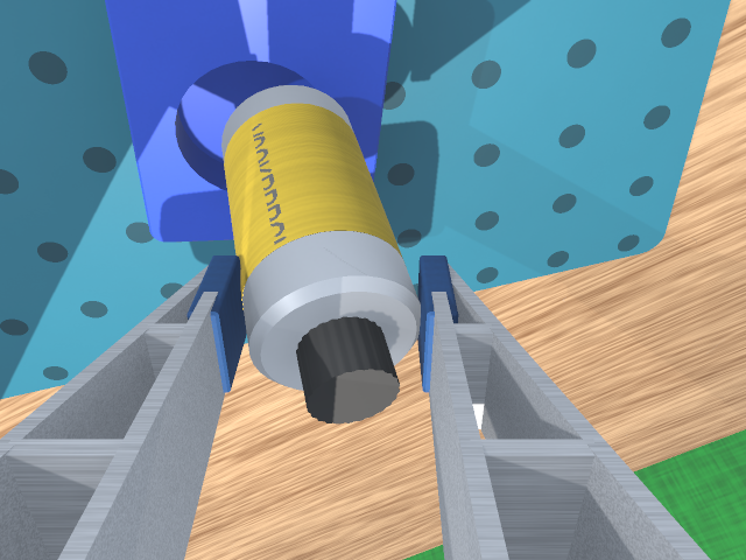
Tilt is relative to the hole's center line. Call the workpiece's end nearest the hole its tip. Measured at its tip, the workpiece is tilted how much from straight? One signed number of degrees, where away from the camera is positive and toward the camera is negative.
-2°

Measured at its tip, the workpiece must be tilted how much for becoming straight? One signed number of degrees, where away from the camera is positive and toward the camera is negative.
+2°

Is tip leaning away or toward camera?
toward

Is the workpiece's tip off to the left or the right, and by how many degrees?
The left, 4°

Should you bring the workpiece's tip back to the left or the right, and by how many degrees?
The right, 4°

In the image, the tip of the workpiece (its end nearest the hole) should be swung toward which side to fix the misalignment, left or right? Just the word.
right

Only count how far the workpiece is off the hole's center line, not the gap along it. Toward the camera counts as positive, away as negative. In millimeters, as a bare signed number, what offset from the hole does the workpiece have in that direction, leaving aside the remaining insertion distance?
2.4

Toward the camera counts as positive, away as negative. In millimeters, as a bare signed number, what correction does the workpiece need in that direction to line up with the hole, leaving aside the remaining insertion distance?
-2.4

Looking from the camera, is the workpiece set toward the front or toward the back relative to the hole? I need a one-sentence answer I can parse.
It is set toward the front.

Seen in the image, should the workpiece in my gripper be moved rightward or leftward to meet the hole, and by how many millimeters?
Leftward, 8.5 mm

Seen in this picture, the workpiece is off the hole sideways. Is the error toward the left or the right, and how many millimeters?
Toward the right, 8.5 mm

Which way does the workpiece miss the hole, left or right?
right
